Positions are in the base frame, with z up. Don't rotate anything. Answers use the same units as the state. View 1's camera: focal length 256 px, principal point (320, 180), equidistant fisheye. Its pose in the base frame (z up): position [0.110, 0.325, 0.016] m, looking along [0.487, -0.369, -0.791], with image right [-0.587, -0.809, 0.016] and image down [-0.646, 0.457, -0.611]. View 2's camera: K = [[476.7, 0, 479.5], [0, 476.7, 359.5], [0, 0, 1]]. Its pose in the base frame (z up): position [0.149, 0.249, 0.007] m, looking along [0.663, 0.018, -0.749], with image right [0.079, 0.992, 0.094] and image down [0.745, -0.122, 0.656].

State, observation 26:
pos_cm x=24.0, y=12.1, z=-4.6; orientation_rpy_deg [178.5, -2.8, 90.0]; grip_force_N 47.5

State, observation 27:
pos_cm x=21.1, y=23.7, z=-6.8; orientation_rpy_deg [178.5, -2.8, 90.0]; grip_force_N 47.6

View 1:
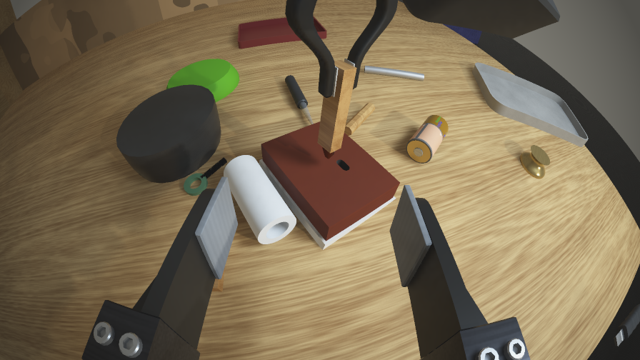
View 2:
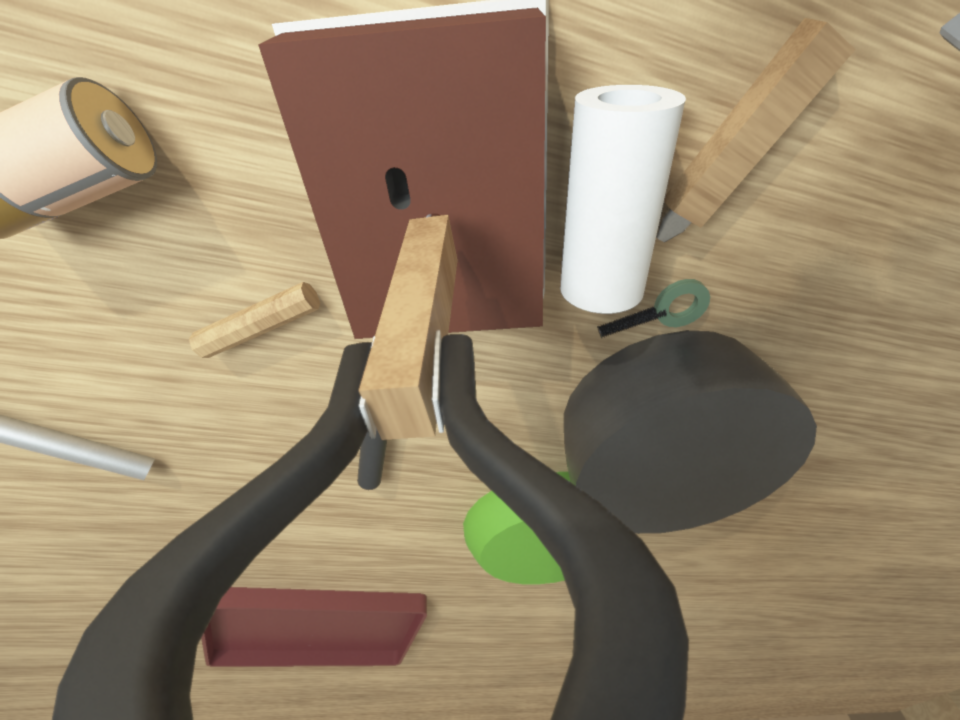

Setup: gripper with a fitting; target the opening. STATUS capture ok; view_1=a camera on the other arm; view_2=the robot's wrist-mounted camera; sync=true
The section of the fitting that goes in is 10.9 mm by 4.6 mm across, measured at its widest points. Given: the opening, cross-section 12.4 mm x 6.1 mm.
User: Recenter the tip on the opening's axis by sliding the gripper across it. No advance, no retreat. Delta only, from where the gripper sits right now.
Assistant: x=-0.7, y=-1.1, z=-0.1
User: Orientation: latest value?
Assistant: [178.5, -2.8, 90.0]
